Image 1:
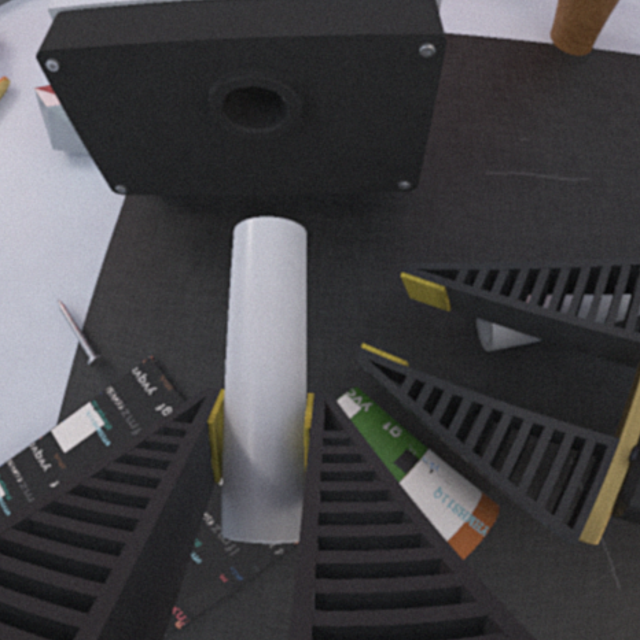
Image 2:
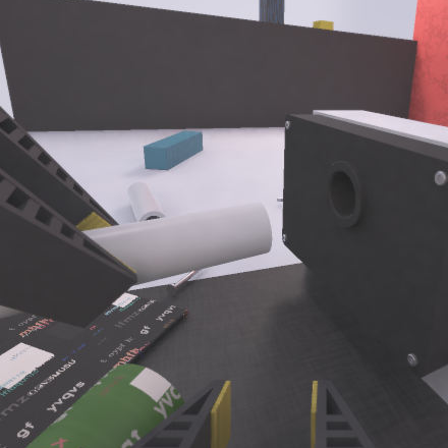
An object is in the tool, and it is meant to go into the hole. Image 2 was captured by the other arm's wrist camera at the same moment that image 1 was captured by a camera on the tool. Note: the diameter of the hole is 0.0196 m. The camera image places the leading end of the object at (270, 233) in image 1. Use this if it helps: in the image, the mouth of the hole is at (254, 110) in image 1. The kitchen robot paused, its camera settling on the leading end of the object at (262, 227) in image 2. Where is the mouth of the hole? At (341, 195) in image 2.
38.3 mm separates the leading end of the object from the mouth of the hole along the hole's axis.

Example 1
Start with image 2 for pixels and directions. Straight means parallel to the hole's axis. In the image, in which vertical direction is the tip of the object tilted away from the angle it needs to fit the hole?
Up
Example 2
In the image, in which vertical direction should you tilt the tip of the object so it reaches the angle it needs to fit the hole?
Down
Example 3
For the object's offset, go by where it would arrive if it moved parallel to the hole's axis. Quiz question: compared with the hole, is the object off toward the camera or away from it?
Toward it
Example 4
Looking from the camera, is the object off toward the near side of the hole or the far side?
Near side
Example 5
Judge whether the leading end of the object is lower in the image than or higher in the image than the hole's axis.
Lower
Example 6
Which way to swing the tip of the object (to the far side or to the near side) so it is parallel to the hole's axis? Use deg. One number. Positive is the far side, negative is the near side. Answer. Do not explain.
1
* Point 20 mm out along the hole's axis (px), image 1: (249, 165)
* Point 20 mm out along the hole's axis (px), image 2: (299, 200)
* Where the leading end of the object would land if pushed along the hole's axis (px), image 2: (347, 212)
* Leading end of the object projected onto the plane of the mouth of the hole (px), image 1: (276, 122)
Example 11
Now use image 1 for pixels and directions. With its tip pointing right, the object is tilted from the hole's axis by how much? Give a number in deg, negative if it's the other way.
0
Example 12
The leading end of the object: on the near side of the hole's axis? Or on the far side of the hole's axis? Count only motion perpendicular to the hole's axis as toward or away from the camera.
Far side
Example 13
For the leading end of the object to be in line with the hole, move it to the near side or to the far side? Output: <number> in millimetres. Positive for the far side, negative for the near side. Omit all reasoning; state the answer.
-4.8
